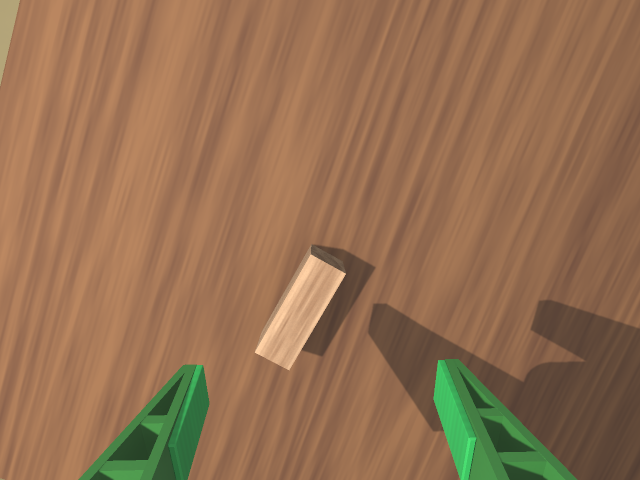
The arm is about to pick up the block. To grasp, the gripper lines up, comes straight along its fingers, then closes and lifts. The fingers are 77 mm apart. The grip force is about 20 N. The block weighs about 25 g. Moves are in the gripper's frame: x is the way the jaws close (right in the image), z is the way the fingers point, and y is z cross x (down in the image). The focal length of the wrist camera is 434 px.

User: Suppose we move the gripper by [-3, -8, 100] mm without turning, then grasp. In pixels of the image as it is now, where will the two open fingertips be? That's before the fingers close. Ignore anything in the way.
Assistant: [241, 239] and [383, 237]

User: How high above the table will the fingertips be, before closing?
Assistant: 24 mm

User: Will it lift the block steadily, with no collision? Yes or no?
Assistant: No
